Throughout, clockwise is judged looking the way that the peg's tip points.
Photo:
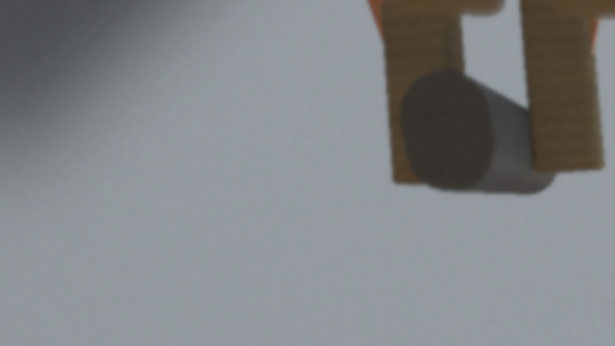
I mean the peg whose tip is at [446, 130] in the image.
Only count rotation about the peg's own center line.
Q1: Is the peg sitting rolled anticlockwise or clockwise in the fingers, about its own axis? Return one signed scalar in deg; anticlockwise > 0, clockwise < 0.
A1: -6
